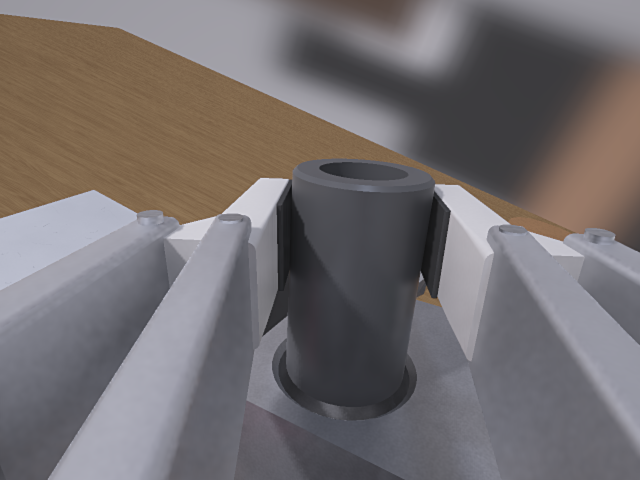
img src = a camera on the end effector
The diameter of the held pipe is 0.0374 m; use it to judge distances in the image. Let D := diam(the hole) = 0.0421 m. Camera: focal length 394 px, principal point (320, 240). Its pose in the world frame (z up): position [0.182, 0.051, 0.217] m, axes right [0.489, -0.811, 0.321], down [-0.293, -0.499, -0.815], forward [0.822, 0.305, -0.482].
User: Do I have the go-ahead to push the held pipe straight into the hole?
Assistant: Yes. It's lined up and straight, so push it straight in.

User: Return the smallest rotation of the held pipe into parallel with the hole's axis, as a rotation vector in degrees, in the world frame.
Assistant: [0, -1, 0]

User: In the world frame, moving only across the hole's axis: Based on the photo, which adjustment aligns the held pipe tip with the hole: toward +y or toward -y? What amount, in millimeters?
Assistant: 0 mm

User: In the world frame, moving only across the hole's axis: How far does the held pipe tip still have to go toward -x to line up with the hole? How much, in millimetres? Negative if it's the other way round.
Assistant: 0

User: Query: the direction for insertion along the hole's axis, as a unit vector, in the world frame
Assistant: [0.00, -0.30, -0.95]
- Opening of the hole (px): (344, 363)
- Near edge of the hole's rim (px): (339, 413)
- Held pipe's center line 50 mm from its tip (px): (359, 214)
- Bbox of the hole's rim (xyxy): [278, 326, 409, 414]
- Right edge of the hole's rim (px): (410, 372)
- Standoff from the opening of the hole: 0 mm
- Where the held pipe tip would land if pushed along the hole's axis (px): (344, 363)
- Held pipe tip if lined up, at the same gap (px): (344, 362)
